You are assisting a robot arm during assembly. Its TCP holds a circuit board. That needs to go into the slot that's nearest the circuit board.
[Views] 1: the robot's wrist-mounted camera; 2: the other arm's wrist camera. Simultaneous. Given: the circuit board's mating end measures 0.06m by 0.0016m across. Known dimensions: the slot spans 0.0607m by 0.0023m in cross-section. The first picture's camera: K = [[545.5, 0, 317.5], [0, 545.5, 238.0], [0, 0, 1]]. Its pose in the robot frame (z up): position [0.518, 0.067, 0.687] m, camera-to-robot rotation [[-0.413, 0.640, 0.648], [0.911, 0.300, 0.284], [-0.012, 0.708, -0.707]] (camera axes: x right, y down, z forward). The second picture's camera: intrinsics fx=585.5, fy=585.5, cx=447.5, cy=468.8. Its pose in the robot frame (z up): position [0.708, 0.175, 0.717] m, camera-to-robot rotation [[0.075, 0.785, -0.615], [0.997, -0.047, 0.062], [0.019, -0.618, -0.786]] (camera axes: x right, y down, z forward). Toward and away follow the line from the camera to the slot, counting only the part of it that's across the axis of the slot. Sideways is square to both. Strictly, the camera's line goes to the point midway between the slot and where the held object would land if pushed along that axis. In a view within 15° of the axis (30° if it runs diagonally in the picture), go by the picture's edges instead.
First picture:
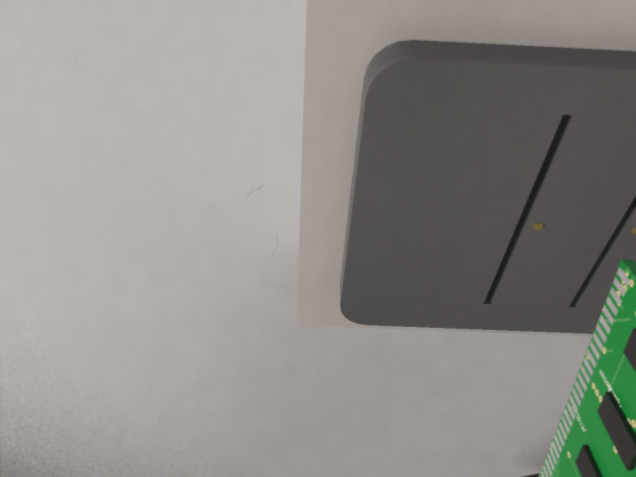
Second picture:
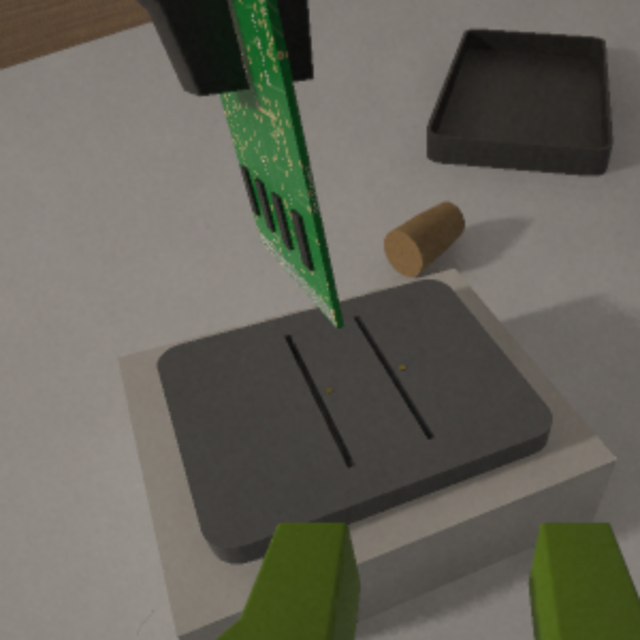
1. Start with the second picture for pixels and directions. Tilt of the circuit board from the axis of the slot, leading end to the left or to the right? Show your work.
Leading end at (297, 279)
30 mm back along its center line: (262, 140)
If it were straight, that would be at (269, 149)
The difference has a component of 5.9 px to the left
At about 5.01 px/mm, that's 5.9 / 5.01 = 1.2 mm
Its back end leans asin(1.2 / 30) = 2° that way, so its leading end points to the right
Answer: right

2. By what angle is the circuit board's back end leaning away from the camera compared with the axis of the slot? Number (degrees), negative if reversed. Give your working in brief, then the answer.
If it were straight, the circuit board would be seen about 57° from end-on
It's seen about 68° from end-on
Its back end leans 68 - 57 = 11° further from the camera, so its leading end points nearer to the camera
Answer: 11

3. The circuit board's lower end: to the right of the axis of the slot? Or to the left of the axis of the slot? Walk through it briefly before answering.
Leading end at (297, 279), slot at (316, 394)
Gap along the axis ≈ 41.3 mm
Pushed straight in, it lands at (322, 400)
Its miss has a component of 4.8 px to the right
Scale that way ≈ 3.41 px/mm
Offset = 4.8 / 3.41 = 1.4 mm
Answer: right

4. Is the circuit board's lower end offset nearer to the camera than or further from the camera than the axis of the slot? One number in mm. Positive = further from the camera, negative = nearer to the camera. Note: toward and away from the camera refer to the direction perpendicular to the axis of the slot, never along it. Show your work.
The second picture: leading end at (297, 279), slot at (316, 394)
The first picture: leading end at (576, 387), slot at (521, 225)
Let g be the gap along the axis, d the offset away from the second picture's camera, and s the offset to the right in the second picture
s ≈ 1.4 mm
In the second picture it looks 28.0 mm out along the axis: 0.72 g + 0.69 d = 28.0
In the first picture it looks 32.2 mm out along the axis: 0.73 g - 0.52 d + 0.44 s = 32.2
Solving: g = 41.4 mm, d = -2.6 mm
Answer: -2.6

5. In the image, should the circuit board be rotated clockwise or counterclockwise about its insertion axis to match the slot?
clockwise
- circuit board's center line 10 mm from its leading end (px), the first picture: (598, 432)
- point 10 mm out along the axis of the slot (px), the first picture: (532, 255)
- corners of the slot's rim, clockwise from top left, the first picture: (562, 116), (573, 116), (491, 303), (483, 303)
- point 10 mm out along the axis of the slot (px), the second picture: (311, 369)
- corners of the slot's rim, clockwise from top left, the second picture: (284, 337), (291, 335), (355, 464), (347, 467)
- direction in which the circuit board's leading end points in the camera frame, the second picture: [0.07, 0.74, 0.66]
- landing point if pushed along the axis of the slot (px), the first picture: (521, 234)
